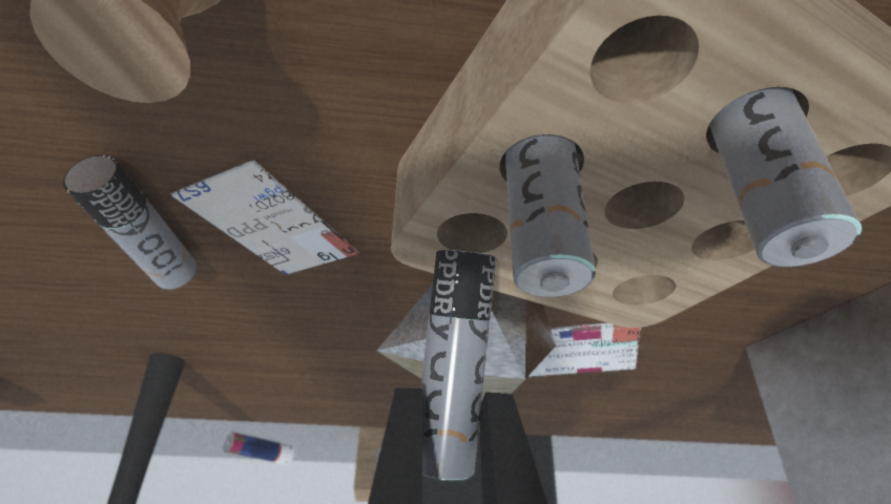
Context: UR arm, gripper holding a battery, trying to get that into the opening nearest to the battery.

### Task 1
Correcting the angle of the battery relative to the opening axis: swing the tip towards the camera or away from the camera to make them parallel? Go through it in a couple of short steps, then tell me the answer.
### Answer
If it were straight, the battery would be seen about 57° from end-on
It's seen about 85° from end-on
Its rear end leans 85 - 57 = 28° away from the camera, so its tip points towards the camera
So: Away
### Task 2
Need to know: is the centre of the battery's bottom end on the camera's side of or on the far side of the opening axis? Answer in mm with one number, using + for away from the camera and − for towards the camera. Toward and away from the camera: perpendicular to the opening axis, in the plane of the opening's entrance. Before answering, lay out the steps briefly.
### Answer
Tip at (466, 253), opening at (472, 234)
Gap along the axis ≈ 5.3 mm
Pushed straight in, it lands at (466, 235)
Its miss has a component of 0.7 px away from the camera
Scale that way ≈ 2.39 px/mm
Offset = 0.7 / 2.39 = 0.3 mm
So: 0.3
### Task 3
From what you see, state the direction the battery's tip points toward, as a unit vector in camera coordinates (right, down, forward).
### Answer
[0.11, -0.99, 0.08]
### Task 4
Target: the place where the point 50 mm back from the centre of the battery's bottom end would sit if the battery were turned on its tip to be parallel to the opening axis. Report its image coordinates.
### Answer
(468, 479)
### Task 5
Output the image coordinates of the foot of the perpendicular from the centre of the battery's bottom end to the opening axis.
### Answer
(472, 252)
